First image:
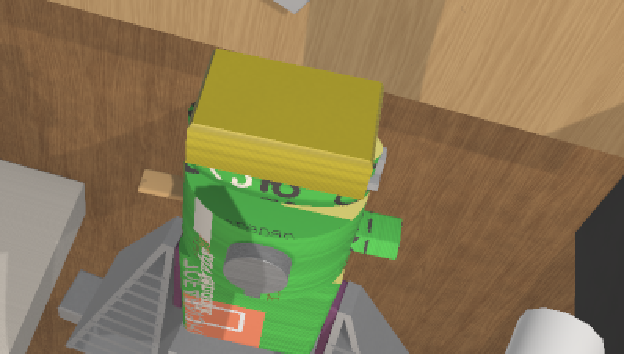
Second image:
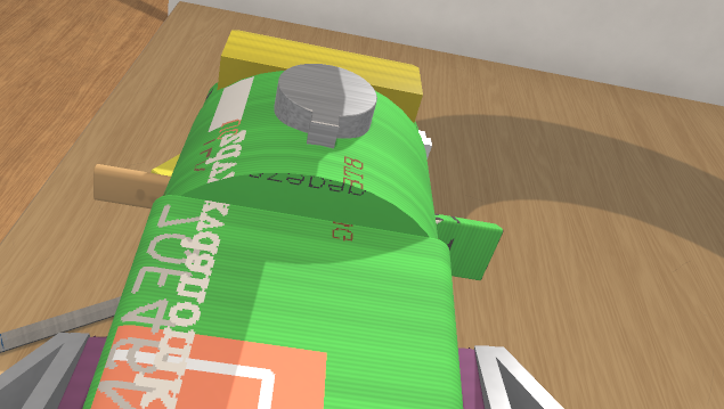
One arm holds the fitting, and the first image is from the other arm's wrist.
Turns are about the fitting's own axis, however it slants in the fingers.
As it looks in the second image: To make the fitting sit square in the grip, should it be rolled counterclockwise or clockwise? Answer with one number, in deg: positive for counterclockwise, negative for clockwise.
+9.7
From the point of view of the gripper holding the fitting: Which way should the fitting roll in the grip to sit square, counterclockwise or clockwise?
Counterclockwise
